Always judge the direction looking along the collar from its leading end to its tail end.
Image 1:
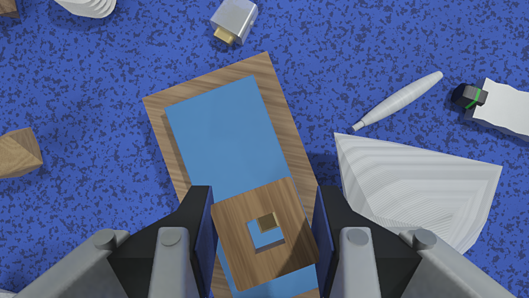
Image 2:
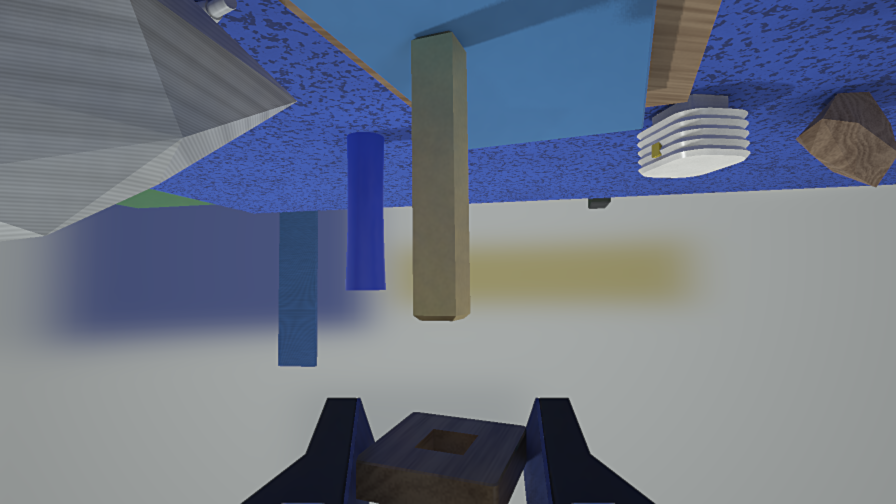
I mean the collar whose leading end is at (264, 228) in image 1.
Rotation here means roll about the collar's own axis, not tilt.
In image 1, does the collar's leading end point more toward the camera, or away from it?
Away
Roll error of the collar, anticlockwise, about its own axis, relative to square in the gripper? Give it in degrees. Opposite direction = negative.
-20
